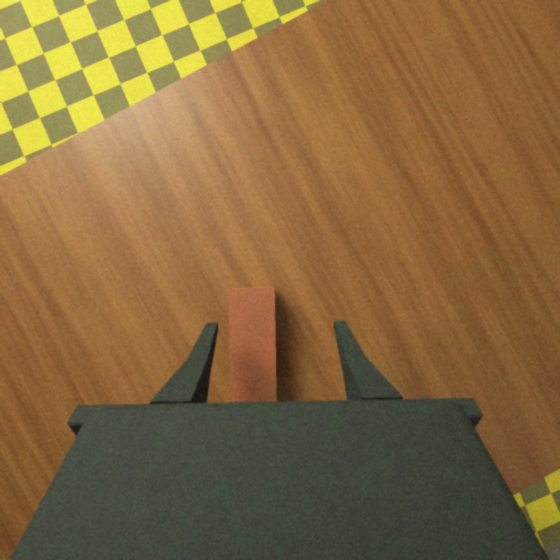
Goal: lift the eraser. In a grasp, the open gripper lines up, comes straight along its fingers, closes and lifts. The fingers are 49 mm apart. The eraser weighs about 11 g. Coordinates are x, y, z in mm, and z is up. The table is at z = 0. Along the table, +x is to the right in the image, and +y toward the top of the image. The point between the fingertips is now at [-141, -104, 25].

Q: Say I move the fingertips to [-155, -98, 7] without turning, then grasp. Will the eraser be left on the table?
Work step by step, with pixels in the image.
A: Open fingertips: [195, 307] and [297, 305]
Their height above the table: 7 mm
Way in: clear.
The fingers overlap it by 8 mm from their tips.
Width at the pads: 21 mm
Once gripped, the pads press on it head-on.
Weight: about 11 g
Center of mass: [253, 343]
The pads can hold that.
Answer: No

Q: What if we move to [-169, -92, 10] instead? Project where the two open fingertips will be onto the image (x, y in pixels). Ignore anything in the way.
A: [163, 293] and [268, 292]

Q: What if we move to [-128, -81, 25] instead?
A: [248, 268] and [363, 267]
